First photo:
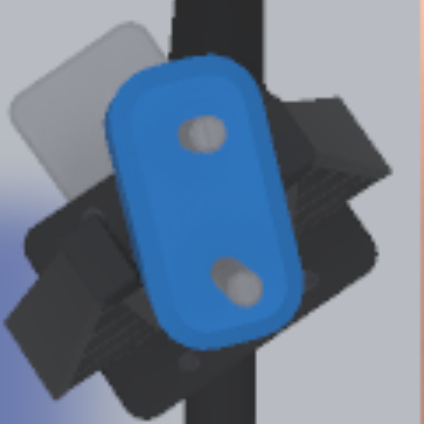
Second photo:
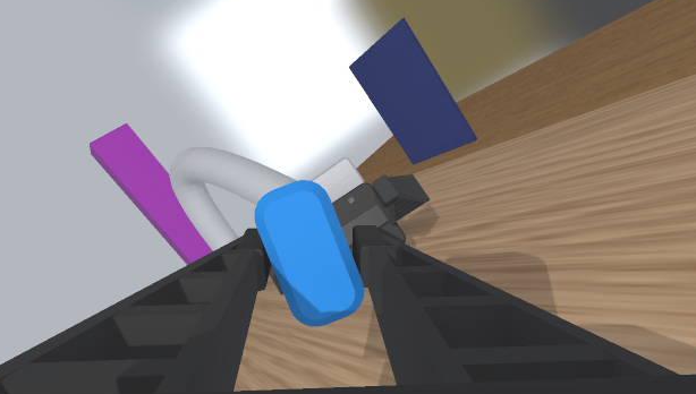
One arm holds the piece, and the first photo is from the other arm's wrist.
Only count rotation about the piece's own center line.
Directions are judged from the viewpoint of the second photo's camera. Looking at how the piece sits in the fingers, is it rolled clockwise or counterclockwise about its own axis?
Counterclockwise
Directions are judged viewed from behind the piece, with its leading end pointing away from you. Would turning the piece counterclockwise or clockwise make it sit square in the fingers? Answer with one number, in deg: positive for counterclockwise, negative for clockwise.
-20
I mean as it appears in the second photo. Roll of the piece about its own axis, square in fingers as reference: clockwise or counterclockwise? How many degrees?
Counterclockwise, 20°
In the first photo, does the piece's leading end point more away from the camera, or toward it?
Toward
